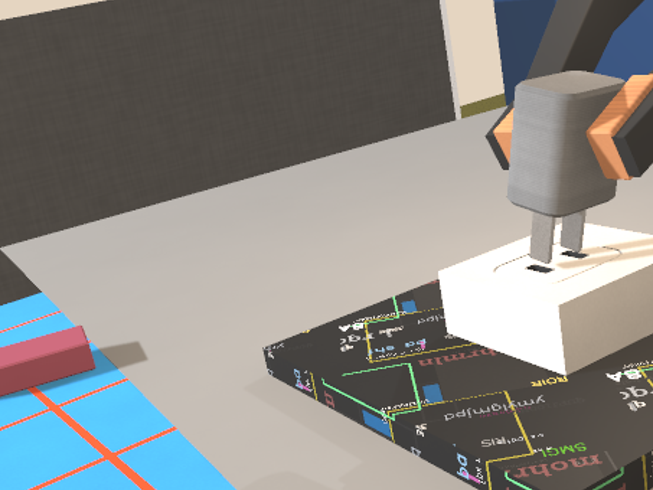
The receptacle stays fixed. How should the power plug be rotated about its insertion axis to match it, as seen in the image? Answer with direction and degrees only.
clockwise 7 degrees
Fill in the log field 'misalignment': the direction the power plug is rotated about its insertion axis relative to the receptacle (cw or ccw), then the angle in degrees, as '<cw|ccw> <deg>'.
ccw 7
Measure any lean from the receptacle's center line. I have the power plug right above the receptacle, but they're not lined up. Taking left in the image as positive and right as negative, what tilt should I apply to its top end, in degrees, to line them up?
11°
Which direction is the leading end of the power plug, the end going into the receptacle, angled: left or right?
left
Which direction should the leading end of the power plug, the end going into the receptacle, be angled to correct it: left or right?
right
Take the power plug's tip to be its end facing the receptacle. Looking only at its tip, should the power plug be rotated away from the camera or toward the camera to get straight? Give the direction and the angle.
Toward the camera, 4°
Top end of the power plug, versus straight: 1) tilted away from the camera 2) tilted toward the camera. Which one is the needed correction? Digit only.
1
